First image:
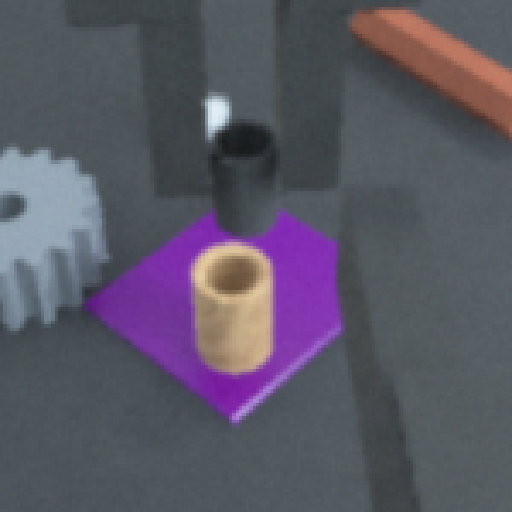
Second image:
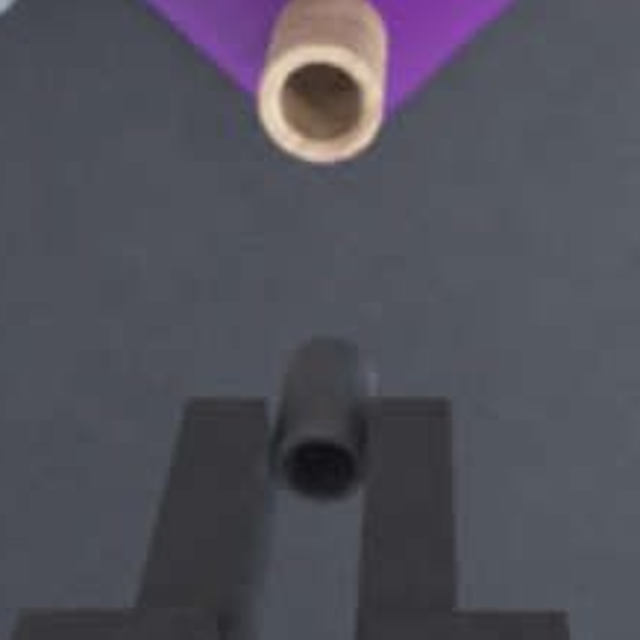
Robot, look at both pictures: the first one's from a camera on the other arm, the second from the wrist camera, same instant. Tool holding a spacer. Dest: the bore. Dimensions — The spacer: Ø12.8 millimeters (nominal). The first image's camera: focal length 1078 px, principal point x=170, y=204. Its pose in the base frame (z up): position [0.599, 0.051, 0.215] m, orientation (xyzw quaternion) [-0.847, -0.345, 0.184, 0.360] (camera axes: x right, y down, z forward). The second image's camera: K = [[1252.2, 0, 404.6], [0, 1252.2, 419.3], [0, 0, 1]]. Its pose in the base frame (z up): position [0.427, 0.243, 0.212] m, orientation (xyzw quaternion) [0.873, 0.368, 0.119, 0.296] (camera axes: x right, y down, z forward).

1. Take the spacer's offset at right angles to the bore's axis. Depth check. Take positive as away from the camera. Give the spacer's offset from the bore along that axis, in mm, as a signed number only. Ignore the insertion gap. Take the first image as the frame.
-22.7

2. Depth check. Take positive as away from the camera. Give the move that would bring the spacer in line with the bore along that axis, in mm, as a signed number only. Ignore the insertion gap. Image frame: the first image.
+22.7
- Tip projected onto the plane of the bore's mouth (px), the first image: x=248, y=344
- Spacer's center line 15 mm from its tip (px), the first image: x=243, y=159
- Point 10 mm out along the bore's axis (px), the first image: x=230, y=241

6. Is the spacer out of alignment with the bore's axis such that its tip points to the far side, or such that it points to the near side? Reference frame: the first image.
Far side

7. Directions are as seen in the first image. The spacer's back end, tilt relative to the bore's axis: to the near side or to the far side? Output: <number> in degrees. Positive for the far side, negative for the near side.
-3.3
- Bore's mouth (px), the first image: x=231, y=271
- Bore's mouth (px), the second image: x=320, y=105
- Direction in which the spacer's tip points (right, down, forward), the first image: [0.07, 0.70, 0.71]
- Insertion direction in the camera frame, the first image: [0.06, 0.74, 0.67]
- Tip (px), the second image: x=329, y=374
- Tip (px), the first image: x=245, y=214
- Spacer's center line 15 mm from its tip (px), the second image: x=322, y=445

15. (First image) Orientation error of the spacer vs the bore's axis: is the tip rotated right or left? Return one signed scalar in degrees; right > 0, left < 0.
+0.4

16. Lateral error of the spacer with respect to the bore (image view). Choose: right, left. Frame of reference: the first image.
Right
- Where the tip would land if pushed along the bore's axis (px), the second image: x=343, y=235

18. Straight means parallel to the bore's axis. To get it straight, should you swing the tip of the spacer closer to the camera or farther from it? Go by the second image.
farther

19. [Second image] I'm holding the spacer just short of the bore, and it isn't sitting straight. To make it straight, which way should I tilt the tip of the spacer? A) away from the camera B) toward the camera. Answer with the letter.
A
